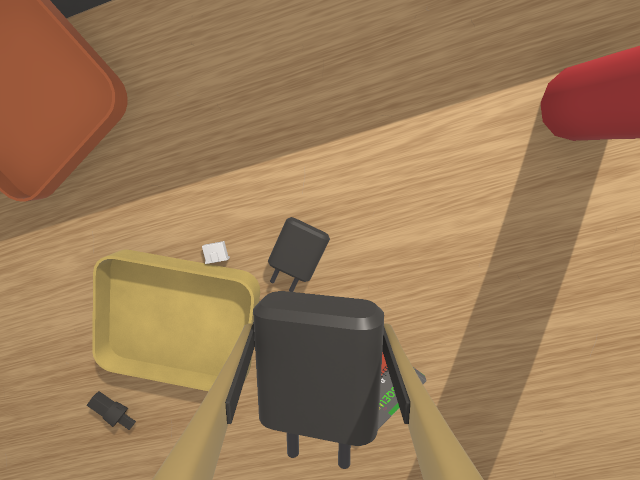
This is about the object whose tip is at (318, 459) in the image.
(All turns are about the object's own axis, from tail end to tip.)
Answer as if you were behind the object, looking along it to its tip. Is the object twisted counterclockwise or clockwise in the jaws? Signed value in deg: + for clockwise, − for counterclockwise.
+14

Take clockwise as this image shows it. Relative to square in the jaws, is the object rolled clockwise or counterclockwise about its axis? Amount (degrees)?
clockwise, 14°
